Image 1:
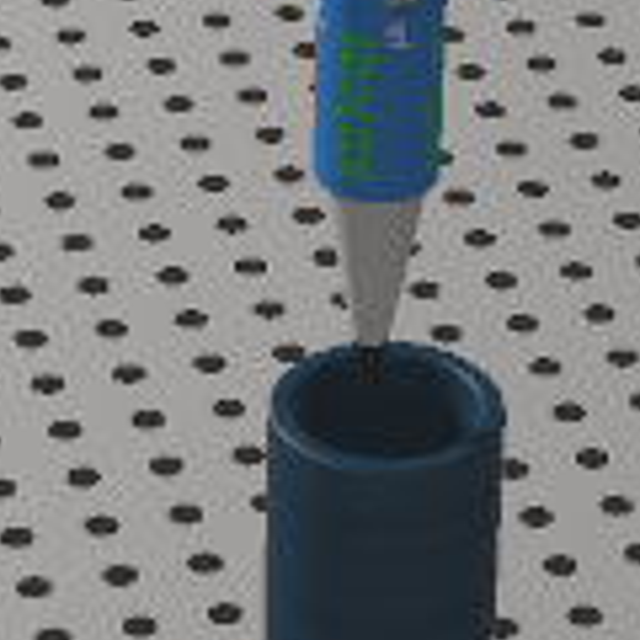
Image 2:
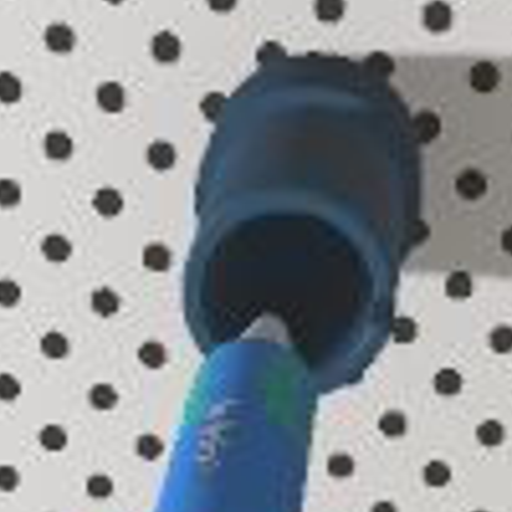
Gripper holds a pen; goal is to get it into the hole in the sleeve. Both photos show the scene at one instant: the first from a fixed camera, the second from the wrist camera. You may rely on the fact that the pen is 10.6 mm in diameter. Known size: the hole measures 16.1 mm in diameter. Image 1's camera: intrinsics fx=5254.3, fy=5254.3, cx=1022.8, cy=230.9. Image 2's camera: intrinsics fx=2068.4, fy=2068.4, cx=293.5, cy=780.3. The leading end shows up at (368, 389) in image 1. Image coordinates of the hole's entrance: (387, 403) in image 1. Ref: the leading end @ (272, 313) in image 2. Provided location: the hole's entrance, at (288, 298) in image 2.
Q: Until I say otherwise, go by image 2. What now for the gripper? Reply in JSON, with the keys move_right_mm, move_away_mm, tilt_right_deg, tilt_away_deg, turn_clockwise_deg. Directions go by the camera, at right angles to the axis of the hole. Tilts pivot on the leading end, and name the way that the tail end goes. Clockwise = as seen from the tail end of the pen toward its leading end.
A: {"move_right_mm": 1.2, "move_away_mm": -1.2, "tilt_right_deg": 0, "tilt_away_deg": 0, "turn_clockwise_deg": 0}
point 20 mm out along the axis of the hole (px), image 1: (394, 208)
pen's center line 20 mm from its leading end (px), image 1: (375, 193)
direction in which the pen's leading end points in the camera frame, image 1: [-0.09, 0.84, 0.54]
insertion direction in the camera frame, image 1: [-0.09, 0.84, 0.54]
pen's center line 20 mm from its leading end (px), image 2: (256, 388)
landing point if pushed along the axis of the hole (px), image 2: (274, 307)
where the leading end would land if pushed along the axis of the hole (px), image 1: (368, 404)
